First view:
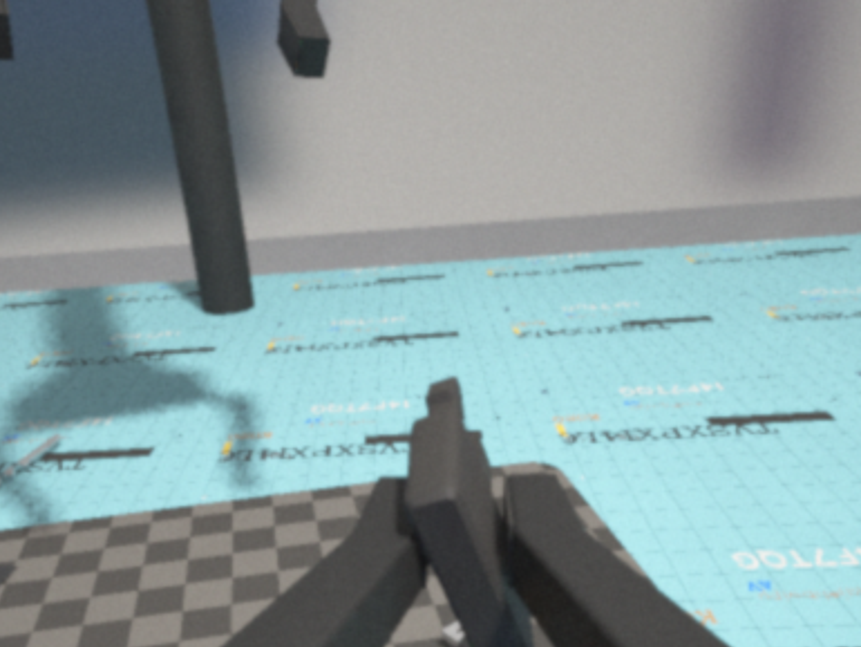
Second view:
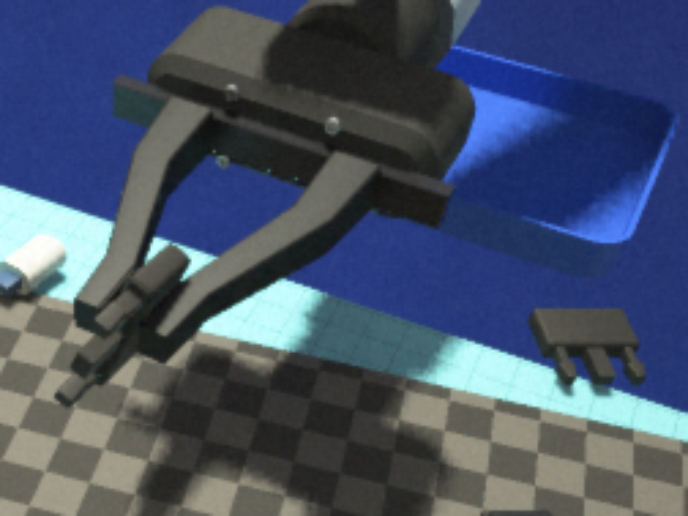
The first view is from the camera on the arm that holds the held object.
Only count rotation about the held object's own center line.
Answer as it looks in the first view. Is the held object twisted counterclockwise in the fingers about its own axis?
yes
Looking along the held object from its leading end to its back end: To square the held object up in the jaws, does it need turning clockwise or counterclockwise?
counterclockwise
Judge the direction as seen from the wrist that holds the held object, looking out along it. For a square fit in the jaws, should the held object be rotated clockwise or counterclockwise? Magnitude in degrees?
18.2° clockwise
